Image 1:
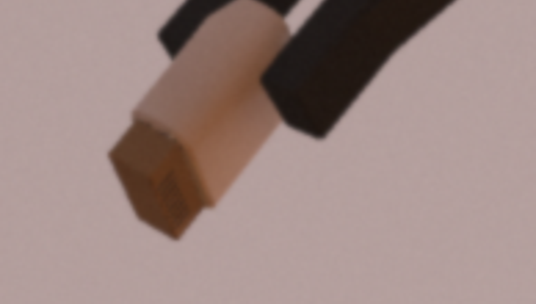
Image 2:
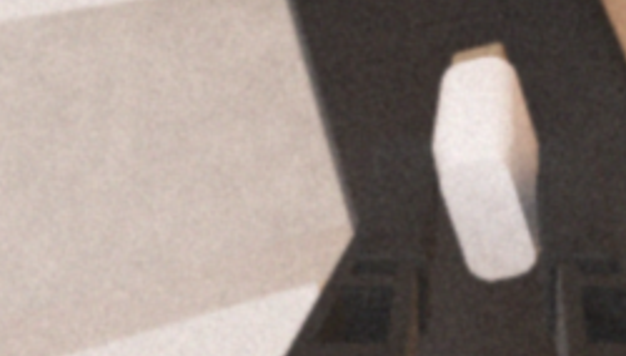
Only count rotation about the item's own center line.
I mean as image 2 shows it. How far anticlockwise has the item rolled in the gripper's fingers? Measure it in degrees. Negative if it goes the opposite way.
+16
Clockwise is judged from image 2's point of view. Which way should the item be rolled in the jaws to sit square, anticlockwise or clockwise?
Clockwise
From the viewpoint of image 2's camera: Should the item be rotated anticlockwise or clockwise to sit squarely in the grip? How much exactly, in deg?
Clockwise, 16°
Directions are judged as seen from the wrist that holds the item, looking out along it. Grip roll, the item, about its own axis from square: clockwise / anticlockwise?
Anticlockwise
